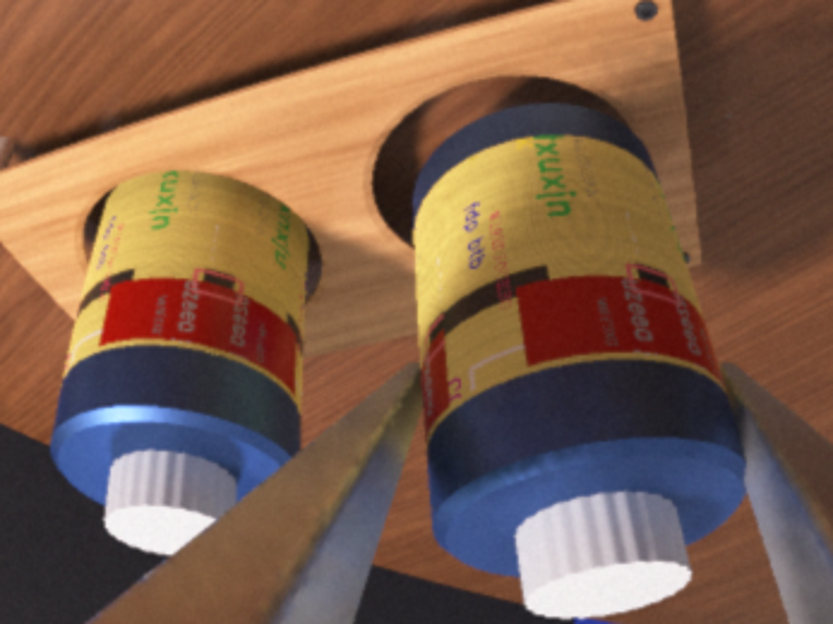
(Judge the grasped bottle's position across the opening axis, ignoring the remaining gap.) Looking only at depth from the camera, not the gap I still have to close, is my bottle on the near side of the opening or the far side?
It's on the near side.
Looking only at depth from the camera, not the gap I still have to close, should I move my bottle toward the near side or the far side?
Toward the far side.
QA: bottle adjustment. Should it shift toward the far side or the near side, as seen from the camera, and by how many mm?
Far side, 2 mm
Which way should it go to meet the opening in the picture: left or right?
Left
